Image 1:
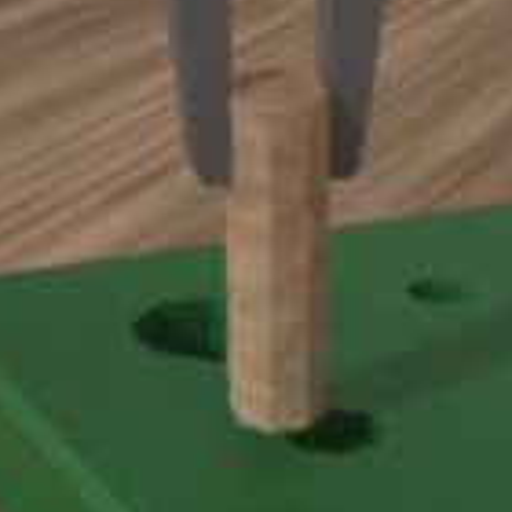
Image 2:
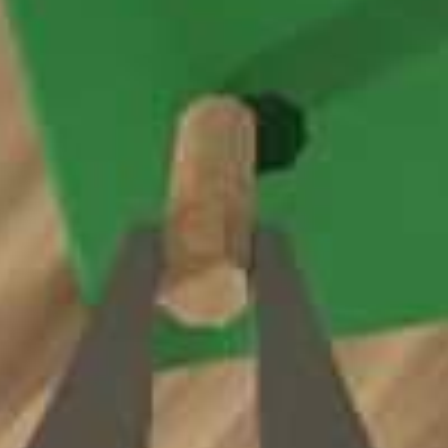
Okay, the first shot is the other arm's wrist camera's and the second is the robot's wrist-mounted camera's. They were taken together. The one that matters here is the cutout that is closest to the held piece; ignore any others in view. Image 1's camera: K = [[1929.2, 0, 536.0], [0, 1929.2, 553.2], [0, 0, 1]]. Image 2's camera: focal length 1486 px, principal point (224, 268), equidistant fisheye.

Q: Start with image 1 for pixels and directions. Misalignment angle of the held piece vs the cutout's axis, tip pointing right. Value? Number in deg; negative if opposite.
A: 0

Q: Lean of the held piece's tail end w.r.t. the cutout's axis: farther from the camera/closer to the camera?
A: closer

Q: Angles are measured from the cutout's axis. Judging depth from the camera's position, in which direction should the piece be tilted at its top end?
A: Away from the camera's position

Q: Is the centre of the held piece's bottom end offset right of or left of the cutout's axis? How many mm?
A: left, 6.4 mm

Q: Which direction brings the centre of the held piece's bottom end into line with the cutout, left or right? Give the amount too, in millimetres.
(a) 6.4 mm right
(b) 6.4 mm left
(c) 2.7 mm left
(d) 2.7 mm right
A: a
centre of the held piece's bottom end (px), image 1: (277, 409)
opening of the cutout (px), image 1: (334, 430)
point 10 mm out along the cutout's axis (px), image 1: (336, 349)
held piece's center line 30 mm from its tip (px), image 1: (277, 162)
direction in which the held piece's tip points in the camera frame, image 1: [-0.08, 0.81, 0.58]
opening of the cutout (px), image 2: (264, 133)
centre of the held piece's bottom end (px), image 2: (218, 128)
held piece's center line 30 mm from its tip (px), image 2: (207, 250)
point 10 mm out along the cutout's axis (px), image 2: (266, 162)
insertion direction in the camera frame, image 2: [0.00, -0.45, 0.89]
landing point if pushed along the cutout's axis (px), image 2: (218, 121)
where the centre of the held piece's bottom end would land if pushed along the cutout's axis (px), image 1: (277, 429)
